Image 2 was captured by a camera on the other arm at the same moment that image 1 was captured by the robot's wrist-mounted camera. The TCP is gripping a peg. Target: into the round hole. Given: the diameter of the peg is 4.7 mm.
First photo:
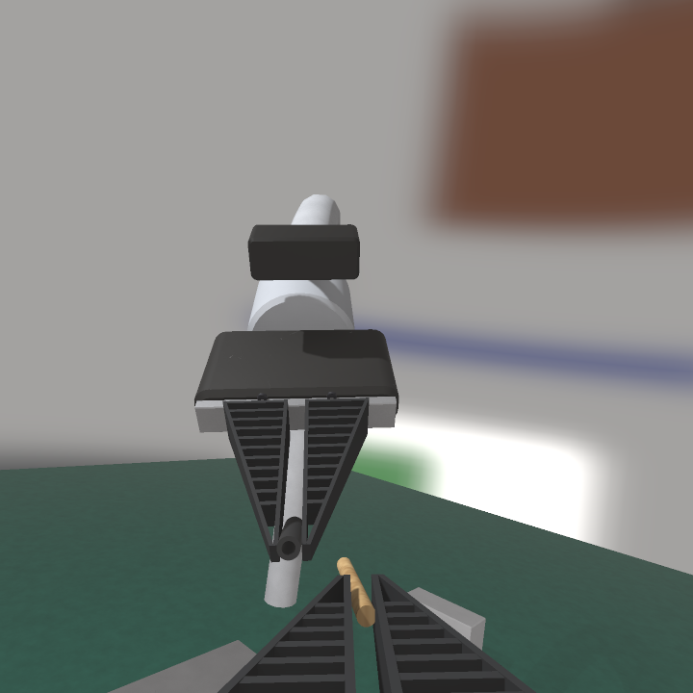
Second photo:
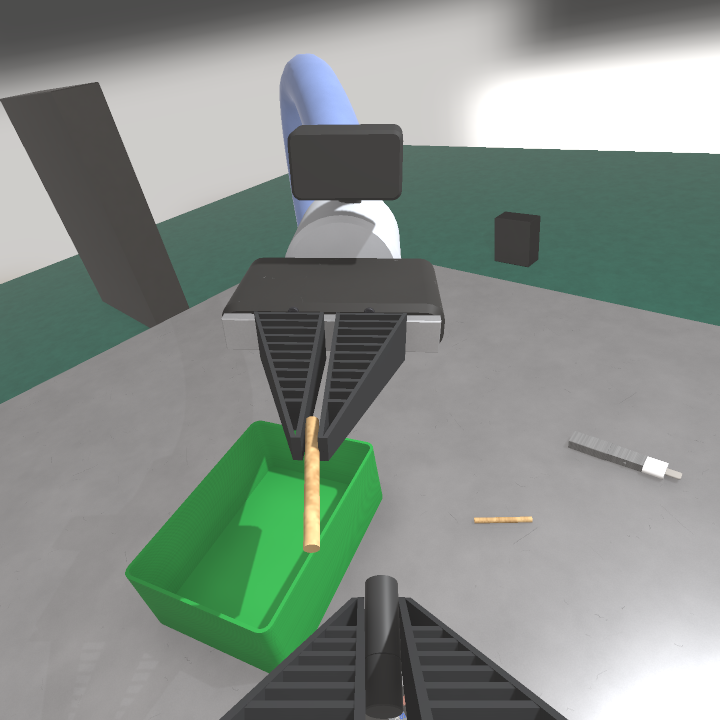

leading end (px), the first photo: (344, 564)
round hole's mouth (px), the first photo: (288, 548)
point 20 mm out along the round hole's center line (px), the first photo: (282, 568)
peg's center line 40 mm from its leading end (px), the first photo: (362, 606)
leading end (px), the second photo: (311, 548)
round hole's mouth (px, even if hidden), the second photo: (381, 583)
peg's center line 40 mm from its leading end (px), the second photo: (312, 435)
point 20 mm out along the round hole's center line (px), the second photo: (380, 516)
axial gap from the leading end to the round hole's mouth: 11.1 mm
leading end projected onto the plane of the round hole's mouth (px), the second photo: (307, 587)
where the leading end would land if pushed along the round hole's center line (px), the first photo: (343, 553)
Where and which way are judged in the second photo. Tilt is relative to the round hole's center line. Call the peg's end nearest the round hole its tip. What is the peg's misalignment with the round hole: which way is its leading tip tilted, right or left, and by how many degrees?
Right, 5 degrees
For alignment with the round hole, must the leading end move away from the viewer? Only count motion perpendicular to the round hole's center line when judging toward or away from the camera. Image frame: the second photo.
no
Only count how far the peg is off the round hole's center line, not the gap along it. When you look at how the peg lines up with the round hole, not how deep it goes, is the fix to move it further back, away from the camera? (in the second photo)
No
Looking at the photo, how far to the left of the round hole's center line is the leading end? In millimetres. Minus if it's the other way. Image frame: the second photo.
+18.8
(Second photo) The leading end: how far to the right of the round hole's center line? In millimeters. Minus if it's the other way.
-18.8
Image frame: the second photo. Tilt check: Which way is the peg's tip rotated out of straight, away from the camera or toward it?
The tip is rotated 4° away from the camera.
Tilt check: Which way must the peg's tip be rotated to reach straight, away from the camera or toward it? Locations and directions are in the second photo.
The tip must be rotated 4° toward the camera.
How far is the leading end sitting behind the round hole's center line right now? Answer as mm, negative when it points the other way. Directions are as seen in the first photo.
+0.4
